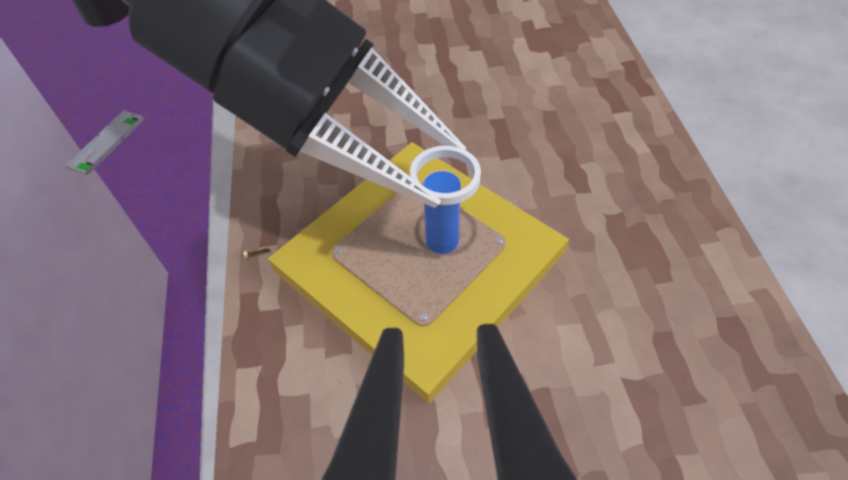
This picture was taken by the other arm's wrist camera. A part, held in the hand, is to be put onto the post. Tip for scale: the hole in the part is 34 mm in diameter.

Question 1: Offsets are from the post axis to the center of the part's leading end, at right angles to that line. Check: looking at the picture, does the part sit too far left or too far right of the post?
Too far right
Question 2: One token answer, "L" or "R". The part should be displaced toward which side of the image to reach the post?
L
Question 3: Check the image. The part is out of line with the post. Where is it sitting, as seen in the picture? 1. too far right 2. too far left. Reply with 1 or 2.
1
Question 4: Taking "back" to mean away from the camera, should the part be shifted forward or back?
forward
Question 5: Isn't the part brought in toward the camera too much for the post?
No
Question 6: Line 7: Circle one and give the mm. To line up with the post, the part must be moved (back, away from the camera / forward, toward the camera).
Forward, toward the camera, 3.8 mm
